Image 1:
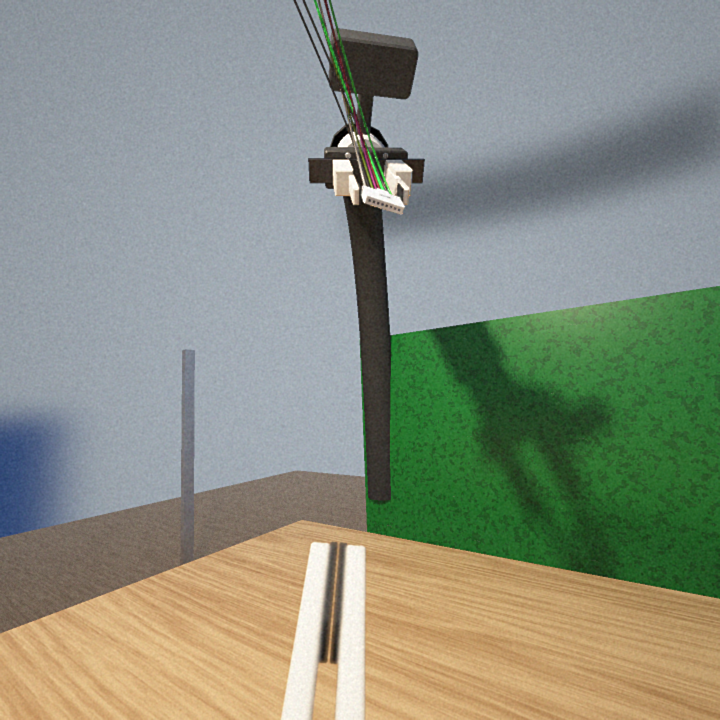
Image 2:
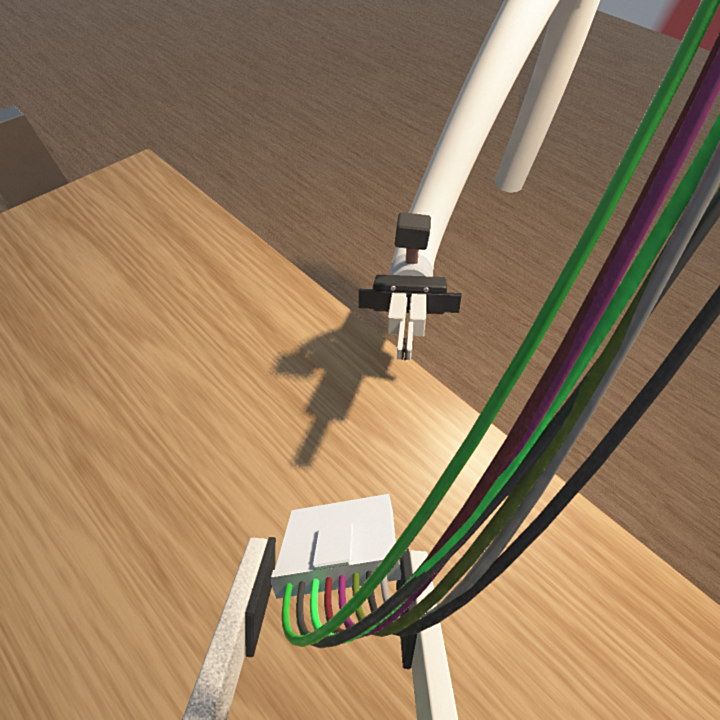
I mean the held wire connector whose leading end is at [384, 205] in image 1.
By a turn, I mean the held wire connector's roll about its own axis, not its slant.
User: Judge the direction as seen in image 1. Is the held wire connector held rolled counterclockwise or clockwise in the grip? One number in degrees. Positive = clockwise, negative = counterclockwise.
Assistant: +17
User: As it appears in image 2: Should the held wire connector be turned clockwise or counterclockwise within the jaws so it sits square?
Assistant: clockwise
